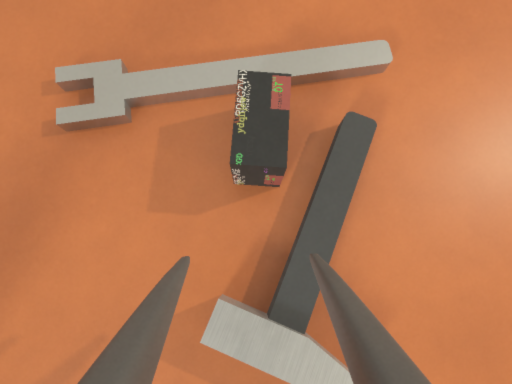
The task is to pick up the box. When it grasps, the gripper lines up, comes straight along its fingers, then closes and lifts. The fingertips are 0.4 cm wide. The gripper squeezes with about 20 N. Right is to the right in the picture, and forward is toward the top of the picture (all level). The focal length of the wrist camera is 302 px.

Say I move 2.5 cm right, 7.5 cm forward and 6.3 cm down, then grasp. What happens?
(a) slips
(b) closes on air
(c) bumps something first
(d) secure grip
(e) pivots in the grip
c

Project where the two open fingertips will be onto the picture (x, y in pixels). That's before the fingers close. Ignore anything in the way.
[249, 148] and [323, 147]

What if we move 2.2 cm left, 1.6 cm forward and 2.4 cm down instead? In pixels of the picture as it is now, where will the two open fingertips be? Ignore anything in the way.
[157, 227] and [256, 225]

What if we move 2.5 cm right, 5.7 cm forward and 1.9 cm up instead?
[250, 114] and [374, 112]

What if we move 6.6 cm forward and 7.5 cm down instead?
[214, 165] and [286, 164]

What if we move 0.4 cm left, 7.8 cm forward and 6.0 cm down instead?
[206, 141] and [281, 140]

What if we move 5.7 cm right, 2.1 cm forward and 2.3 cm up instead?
[334, 199] and [469, 197]

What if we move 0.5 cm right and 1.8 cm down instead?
[207, 259] and [312, 257]

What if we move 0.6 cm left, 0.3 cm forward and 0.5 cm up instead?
[173, 252] and [297, 249]

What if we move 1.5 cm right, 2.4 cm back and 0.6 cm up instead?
[221, 323] and [352, 319]
